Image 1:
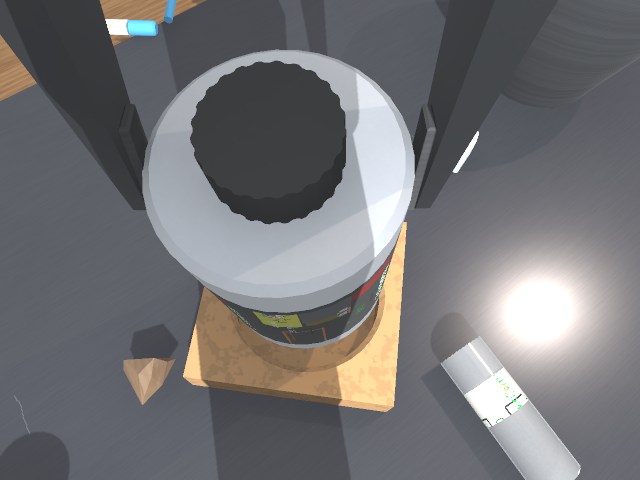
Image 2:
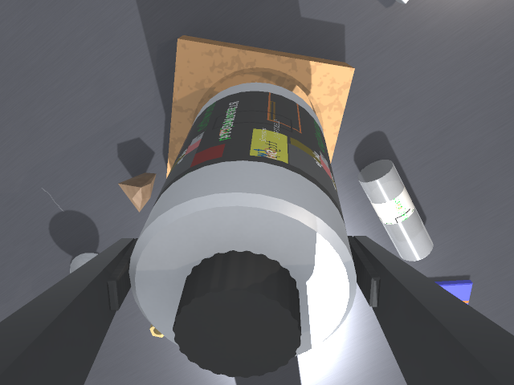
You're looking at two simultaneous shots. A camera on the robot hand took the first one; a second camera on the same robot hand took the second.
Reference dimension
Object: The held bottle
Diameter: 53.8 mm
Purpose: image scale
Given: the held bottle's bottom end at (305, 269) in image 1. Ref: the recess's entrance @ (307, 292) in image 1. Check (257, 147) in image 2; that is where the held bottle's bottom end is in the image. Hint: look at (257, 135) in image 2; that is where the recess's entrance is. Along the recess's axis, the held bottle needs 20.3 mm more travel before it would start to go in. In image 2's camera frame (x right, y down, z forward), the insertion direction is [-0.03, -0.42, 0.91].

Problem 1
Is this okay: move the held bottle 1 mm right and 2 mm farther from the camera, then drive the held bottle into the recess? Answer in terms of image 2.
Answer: Not yet. Swing the held bottle's tail end 4.9° right and 5.4° closer to the camera, pivoting on its leading end. Then make that move, and guide it straight in.
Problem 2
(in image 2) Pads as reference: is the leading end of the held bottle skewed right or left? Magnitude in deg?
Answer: 4.3° right
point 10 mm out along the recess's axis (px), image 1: (307, 283)
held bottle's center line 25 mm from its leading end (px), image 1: (299, 248)
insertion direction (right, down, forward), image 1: [-0.03, 0.41, 0.91]
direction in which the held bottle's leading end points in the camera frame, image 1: [0.04, 0.31, 0.95]
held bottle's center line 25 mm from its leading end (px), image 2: (254, 176)
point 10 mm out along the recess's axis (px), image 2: (258, 142)
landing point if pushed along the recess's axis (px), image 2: (255, 132)
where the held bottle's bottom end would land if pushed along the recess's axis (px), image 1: (304, 289)
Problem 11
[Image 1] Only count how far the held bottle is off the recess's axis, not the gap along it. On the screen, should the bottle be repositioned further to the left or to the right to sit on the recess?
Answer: It should be repositioned further to the right.
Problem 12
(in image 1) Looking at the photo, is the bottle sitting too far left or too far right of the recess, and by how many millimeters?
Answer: Too far left, 1 mm
